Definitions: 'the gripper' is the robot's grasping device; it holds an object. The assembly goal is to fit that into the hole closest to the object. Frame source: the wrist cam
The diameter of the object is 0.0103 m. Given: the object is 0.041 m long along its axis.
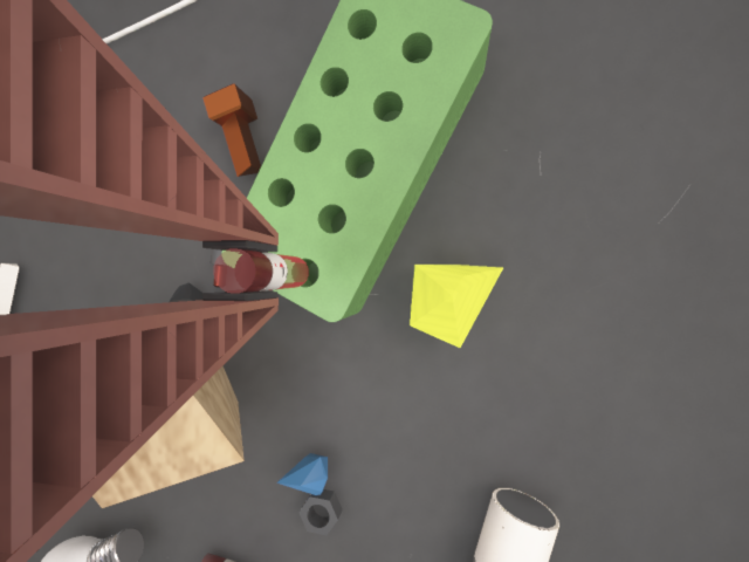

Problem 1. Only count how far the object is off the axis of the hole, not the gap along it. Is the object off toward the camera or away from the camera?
toward the camera
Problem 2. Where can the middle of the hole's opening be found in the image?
(305, 272)
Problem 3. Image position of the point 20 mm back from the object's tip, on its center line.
(270, 271)
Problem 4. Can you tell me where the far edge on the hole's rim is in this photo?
(291, 272)
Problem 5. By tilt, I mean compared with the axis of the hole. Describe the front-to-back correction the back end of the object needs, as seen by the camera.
Leaning away from the camera
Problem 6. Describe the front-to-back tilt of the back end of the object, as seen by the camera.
Leaning toward the camera
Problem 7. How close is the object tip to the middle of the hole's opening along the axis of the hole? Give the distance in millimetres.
24.6 mm
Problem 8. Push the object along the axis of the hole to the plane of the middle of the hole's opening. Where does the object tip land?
(318, 272)
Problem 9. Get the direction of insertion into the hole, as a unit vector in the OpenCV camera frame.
[0.18, -0.01, 0.98]
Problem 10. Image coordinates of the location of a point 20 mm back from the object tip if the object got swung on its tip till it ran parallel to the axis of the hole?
(267, 271)
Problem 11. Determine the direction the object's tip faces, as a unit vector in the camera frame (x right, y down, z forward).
[0.14, -0.02, 0.99]
